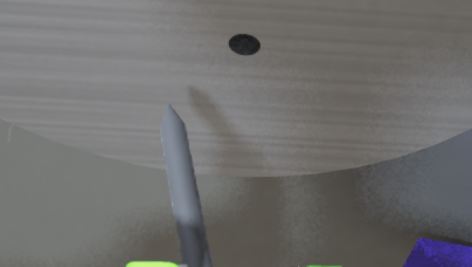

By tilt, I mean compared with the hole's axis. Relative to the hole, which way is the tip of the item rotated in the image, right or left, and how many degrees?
Left, 14 degrees
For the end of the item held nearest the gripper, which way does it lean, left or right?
right
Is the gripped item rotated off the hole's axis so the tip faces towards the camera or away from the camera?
away
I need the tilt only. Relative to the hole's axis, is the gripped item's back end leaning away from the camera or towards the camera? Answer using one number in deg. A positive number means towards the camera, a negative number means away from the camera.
14
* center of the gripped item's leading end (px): [168, 105]
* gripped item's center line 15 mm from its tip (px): [185, 200]
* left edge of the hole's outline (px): [228, 41]
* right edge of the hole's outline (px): [260, 47]
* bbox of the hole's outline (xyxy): [228, 33, 260, 55]
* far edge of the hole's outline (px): [242, 55]
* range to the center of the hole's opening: 12.7 cm
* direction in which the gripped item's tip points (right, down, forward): [-0.32, -0.51, 0.80]
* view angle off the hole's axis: 48 deg
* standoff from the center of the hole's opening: 10 mm
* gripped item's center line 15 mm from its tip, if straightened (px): [141, 223]
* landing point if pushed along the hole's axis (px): [184, 37]
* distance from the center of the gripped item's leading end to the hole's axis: 7 mm
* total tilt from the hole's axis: 20 deg
